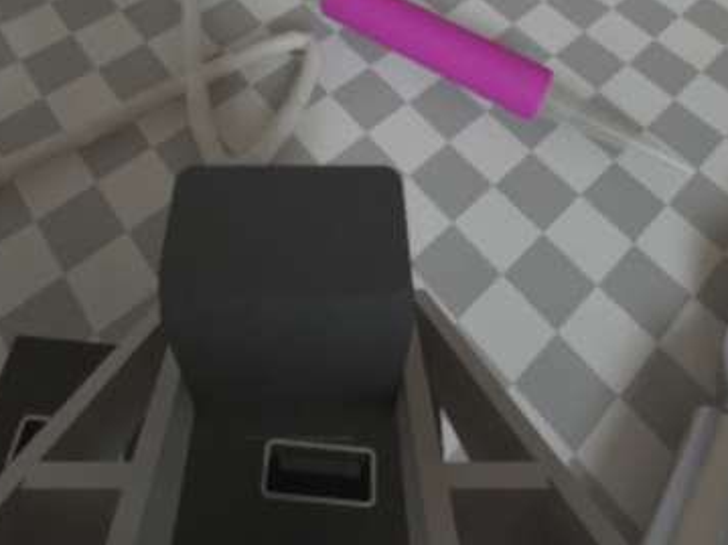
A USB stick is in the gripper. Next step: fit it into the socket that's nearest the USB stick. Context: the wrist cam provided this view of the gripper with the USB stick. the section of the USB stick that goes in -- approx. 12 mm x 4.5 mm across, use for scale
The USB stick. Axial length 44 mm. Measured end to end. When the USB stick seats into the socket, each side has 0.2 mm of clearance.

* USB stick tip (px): (300, 415)
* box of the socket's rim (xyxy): [264, 442, 372, 503]
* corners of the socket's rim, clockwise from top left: (269, 442), (372, 452), (371, 503), (264, 492)
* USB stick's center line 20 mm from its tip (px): (296, 349)
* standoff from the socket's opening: 10.3 mm
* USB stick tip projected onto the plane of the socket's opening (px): (296, 450)
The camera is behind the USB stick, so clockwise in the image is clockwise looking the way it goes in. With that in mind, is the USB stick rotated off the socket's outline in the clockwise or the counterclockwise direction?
It's rotated off in the counterclockwise direction.
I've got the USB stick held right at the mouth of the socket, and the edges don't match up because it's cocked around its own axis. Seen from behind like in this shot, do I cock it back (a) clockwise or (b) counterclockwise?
a
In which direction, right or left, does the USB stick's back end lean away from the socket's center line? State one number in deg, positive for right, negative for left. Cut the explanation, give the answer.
-3
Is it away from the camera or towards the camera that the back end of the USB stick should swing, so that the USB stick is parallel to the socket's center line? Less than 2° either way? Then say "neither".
away
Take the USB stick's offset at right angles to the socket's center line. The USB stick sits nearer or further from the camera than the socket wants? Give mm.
Further, 1.6 mm.
